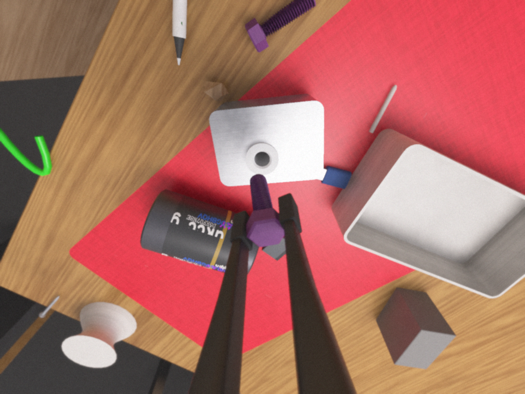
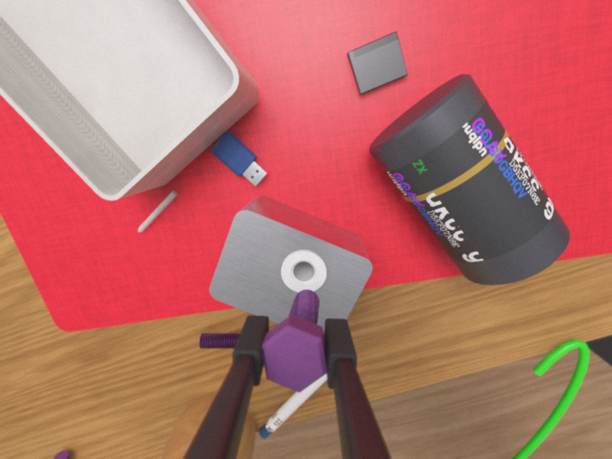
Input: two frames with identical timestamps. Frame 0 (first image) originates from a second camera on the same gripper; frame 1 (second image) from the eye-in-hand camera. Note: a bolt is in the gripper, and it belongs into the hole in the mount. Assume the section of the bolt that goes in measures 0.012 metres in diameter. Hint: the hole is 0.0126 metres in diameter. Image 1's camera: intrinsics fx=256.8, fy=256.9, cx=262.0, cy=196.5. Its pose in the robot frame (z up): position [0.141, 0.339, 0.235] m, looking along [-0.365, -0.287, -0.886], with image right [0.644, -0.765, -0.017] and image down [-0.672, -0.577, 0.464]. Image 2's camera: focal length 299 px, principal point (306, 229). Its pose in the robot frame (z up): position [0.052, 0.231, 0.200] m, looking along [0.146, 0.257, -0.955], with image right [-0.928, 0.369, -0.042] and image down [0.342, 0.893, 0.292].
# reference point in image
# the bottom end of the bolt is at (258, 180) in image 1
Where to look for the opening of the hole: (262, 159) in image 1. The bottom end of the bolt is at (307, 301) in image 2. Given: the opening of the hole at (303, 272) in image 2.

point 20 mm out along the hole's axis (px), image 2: (301, 289)
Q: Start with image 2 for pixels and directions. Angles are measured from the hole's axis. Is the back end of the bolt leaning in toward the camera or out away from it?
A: toward
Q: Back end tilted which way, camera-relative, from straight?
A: Toward the camera.
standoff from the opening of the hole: 34.2 mm
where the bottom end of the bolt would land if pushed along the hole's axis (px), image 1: (259, 163)
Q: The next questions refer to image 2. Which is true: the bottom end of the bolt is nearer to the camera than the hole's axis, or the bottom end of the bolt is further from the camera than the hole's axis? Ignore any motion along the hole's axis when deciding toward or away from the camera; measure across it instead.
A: nearer
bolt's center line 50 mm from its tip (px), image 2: (294, 358)
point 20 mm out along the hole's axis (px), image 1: (261, 169)
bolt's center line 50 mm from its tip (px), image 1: (266, 232)
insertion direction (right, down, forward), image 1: [0.02, -0.46, 0.89]
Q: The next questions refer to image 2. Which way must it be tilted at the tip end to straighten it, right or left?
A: left
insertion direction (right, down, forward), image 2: [0.04, -0.29, 0.96]
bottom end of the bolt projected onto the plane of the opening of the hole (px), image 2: (309, 270)
